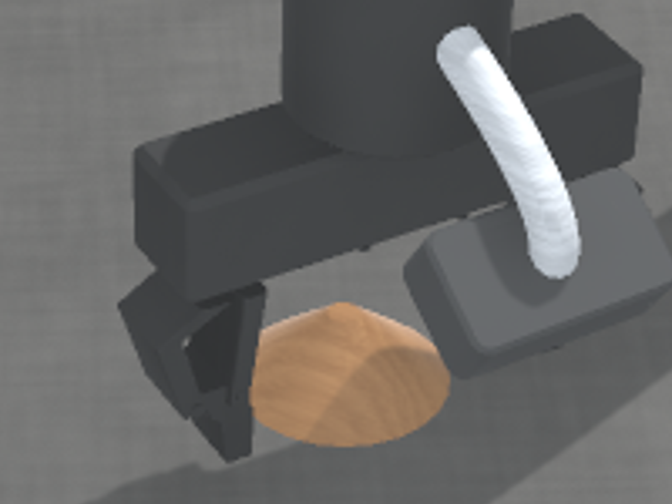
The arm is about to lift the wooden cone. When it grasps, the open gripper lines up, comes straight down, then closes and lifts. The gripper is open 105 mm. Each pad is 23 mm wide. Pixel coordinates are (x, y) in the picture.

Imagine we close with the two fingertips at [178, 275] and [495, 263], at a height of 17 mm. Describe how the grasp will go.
The fingers miss it, and close on air.
